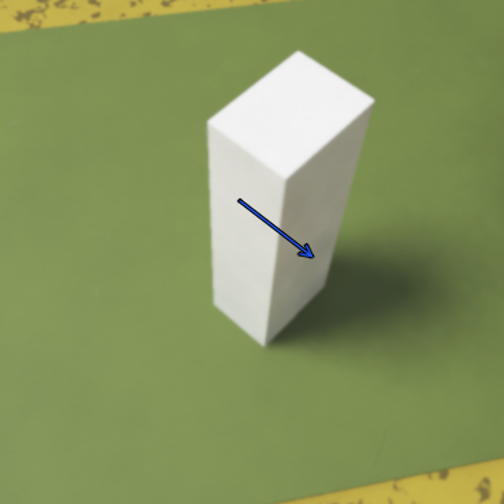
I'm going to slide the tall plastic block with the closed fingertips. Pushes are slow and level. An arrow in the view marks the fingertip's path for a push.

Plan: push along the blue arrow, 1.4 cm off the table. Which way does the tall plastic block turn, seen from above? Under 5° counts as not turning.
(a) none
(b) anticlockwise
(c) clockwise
c
